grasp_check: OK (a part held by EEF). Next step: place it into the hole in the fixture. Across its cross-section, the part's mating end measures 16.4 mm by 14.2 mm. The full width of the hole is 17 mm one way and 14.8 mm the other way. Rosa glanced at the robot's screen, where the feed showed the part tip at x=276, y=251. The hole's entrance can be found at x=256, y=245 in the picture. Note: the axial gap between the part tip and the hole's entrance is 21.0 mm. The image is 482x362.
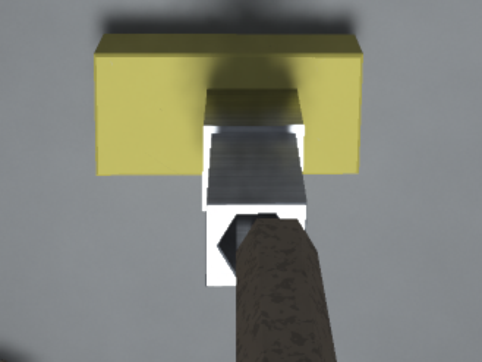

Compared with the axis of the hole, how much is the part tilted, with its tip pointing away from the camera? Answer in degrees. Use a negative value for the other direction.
1
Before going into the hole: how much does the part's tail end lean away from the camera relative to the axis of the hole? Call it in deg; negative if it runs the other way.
-1
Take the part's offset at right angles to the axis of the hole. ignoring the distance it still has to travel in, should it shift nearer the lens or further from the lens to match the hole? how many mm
further from the lens, 10 mm
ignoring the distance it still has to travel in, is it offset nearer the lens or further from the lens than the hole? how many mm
nearer the lens, 10 mm
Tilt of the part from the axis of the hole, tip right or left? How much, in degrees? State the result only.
0°
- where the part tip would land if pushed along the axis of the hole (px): x=272, y=201
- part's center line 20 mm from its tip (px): x=281, y=309
